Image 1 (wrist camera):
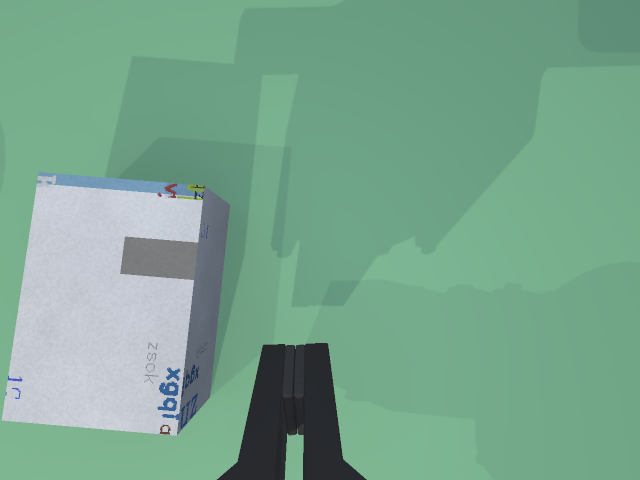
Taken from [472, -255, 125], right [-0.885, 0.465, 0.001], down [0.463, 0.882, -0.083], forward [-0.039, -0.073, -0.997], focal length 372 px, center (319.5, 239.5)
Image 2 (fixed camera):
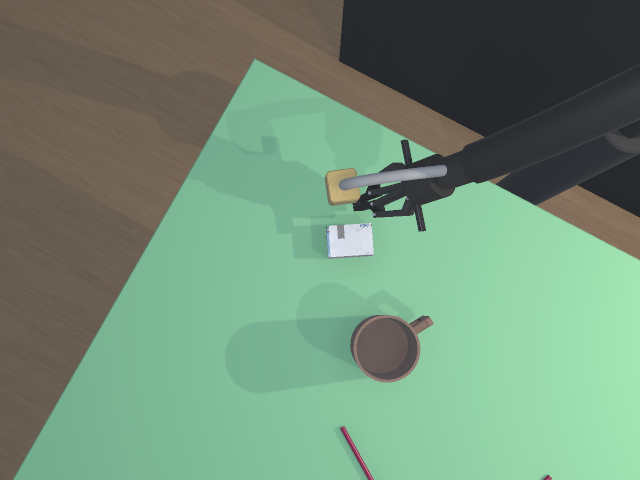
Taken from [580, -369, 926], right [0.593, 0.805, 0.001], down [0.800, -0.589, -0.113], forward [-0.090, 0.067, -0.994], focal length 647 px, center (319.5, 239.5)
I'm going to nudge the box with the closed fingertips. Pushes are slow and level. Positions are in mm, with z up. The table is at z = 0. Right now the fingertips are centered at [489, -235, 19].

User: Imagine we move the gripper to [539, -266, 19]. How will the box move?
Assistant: It slides, and turns clockwise by about 45° (seen from above).

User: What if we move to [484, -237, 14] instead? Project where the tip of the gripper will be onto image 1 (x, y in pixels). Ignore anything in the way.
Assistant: [308, 345]
